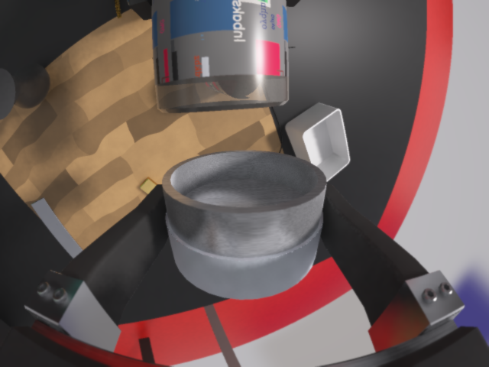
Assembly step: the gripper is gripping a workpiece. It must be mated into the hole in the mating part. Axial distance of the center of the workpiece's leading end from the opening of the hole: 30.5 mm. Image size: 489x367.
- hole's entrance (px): [244, 170]
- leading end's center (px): [223, 104]
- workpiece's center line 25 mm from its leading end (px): [220, 54]
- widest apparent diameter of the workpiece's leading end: 122 px
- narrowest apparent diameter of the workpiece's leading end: 10 px
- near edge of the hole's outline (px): [249, 206]
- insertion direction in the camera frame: [0.00, 0.92, 0.40]
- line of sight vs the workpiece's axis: 86°
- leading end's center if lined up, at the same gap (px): [243, 105]
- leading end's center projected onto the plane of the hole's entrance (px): [224, 163]

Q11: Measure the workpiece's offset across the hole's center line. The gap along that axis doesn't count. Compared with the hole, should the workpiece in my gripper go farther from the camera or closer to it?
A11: It should go closer to the camera.

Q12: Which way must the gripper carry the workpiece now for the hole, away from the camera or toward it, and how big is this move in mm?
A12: Toward the camera, 11.3 mm.

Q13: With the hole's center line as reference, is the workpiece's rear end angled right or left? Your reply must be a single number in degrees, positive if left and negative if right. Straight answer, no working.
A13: 2

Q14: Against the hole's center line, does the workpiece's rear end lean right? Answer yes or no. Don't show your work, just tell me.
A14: no

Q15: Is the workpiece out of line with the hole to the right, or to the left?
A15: left

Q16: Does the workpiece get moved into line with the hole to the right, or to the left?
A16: right
